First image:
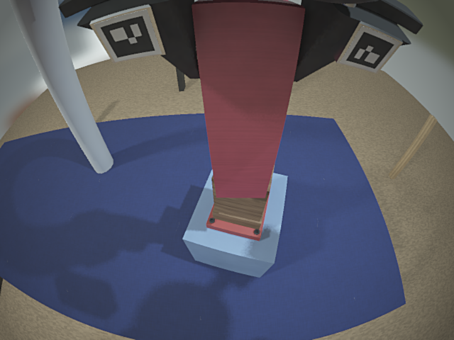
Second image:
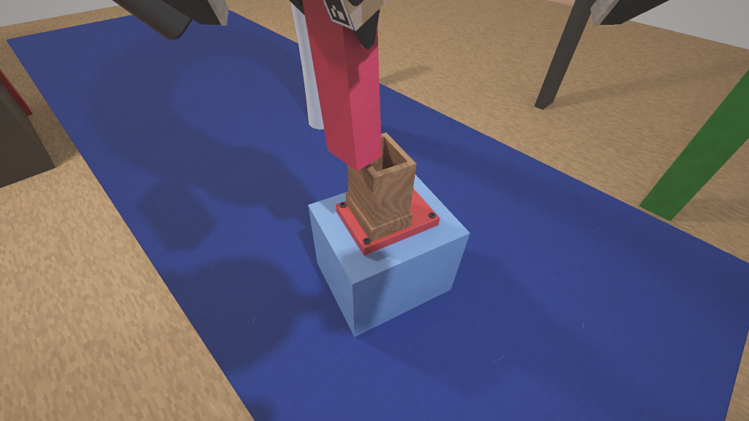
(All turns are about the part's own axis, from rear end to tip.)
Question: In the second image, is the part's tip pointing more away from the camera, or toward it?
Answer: away
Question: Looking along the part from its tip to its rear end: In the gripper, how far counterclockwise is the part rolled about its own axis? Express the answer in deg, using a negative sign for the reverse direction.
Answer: 2
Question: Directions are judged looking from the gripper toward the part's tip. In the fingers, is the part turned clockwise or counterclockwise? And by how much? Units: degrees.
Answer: clockwise, 2°
